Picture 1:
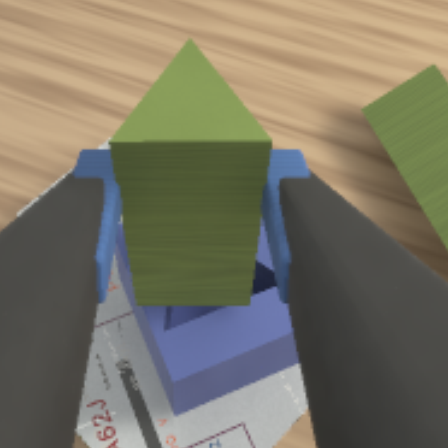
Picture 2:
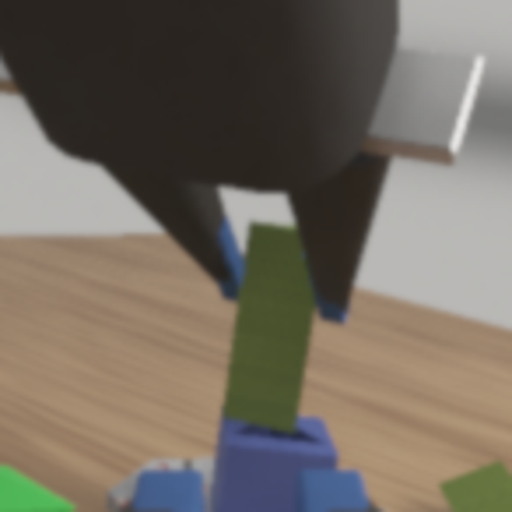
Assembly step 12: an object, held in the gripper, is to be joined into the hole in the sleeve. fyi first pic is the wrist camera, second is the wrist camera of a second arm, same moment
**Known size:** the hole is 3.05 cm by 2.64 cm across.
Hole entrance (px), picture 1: (210, 272)
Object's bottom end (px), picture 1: (192, 276)
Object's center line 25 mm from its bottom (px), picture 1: (192, 219)
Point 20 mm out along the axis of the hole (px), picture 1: (213, 234)
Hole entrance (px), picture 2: (277, 430)
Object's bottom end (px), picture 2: (264, 421)
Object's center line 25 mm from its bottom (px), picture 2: (276, 344)
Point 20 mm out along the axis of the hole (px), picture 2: (287, 370)
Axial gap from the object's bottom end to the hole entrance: 3 mm
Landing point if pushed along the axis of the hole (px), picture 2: (263, 429)
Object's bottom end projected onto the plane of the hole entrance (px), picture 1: (192, 280)

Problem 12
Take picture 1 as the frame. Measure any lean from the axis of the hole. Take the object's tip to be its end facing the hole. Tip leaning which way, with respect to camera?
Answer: Toward the camera.

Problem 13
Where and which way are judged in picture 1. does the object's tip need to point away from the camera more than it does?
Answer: yes

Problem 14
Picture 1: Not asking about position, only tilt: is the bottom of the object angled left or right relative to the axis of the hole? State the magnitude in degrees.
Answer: 1° right

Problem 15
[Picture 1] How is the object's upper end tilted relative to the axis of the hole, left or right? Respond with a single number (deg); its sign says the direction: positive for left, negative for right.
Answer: 1

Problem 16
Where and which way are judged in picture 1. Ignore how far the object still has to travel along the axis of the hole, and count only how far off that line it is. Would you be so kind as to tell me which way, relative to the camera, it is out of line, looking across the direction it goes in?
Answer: Toward the camera

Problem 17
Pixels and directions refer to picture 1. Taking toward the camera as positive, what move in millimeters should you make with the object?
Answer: -2 mm

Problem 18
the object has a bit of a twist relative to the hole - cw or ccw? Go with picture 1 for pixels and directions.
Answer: cw

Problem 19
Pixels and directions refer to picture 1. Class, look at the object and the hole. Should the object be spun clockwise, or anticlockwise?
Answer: anticlockwise

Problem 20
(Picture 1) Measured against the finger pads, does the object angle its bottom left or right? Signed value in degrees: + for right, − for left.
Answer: 1
